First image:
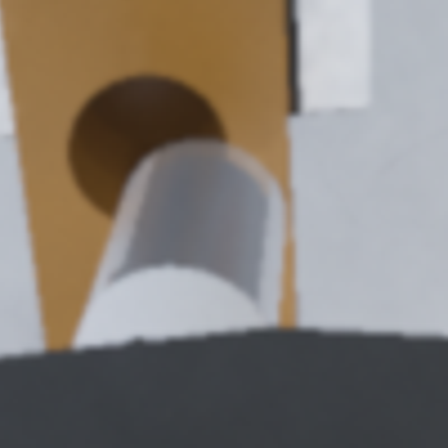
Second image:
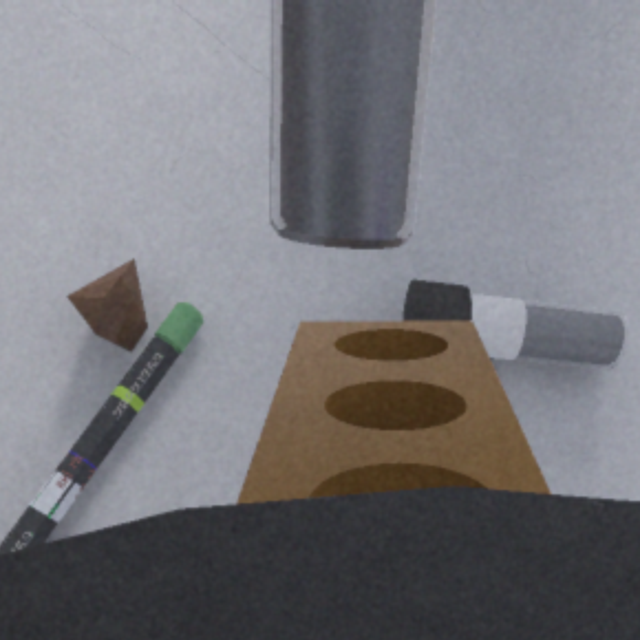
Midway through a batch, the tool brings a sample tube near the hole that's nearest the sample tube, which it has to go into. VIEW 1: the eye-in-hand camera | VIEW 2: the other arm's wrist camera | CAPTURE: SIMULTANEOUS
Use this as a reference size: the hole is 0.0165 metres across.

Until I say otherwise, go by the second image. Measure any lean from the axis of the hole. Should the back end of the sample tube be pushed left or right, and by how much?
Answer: Left, 4.4°
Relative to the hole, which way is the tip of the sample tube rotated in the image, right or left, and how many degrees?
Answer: Left, 4.4 degrees
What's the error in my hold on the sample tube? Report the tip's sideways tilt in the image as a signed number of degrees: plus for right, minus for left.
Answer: -4.4°
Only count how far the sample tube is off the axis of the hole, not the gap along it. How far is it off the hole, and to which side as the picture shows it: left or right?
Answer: 5.8 mm to the left
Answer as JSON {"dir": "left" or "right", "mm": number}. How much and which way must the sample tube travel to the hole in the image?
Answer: {"dir": "right", "mm": 5.8}
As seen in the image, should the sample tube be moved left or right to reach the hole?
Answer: Right
